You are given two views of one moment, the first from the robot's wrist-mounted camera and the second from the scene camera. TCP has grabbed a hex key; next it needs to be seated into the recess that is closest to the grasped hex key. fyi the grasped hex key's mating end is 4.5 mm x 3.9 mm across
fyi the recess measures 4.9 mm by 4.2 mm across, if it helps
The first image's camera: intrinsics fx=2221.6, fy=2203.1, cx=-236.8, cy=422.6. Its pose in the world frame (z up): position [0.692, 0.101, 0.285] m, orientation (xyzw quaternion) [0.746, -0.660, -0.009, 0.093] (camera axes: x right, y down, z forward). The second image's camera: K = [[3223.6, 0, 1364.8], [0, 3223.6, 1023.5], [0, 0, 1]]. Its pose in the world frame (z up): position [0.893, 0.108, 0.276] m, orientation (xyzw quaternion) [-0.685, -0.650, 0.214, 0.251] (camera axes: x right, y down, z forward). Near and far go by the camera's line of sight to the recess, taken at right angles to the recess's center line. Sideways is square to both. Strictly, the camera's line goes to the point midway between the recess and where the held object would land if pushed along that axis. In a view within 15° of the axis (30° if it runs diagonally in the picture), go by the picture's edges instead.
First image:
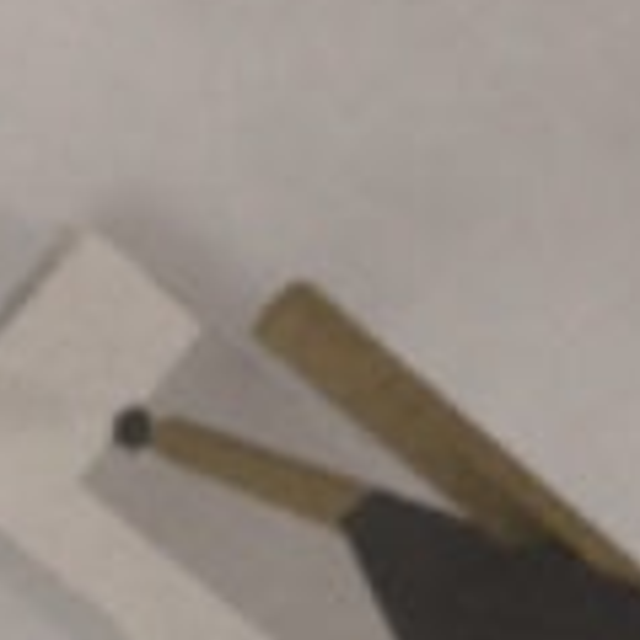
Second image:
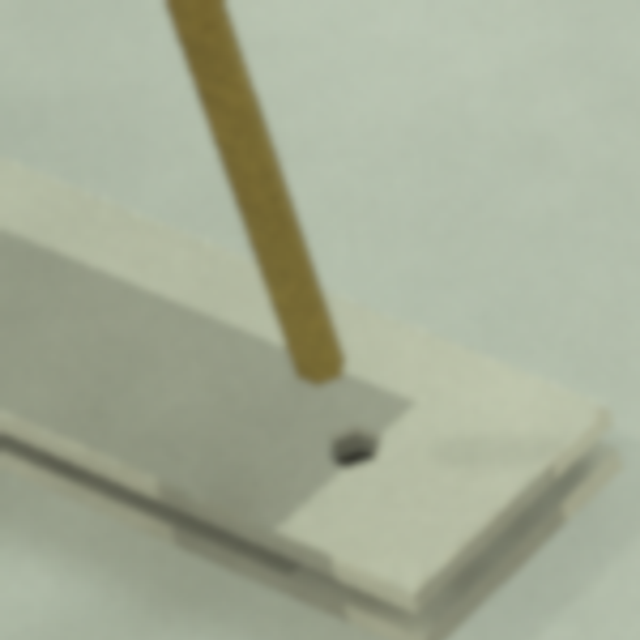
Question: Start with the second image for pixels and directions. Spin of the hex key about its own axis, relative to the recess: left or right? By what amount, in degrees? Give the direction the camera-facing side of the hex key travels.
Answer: Hard to tell from this view: probably between 22° left and 6° right. A closer look or another angle would help.
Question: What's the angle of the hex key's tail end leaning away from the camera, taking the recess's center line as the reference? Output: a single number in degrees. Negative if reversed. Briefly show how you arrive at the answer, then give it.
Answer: Tip at (322, 370)
30 mm back along its center line: (224, 87)
If it were straight, that would be at (240, 79)
The difference has a component of 4.6 px closer to the camera
At about 7.4 px/mm, that's 4.6 / 7.4 = 0.6 mm
Its tail end leans asin(0.6 / 30) = 1° that way, so its tip points farther from the camera
Final answer: -1
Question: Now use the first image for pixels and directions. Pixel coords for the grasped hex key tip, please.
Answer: (169, 438)
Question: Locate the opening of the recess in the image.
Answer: (136, 429)
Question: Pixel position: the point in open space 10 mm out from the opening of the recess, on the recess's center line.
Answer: (166, 445)
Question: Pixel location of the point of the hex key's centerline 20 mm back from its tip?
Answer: (248, 468)
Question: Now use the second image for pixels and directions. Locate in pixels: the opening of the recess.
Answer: (351, 446)
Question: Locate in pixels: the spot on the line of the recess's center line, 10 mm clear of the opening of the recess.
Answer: (327, 359)
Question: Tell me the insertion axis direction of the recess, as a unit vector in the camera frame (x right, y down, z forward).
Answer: [-0.03, 0.62, 0.78]
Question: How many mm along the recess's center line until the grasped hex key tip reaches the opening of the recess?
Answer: 9.3 mm
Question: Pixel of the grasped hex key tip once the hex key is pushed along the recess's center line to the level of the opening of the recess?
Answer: (345, 451)
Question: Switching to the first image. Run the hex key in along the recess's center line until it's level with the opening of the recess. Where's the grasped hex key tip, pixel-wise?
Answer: (142, 423)
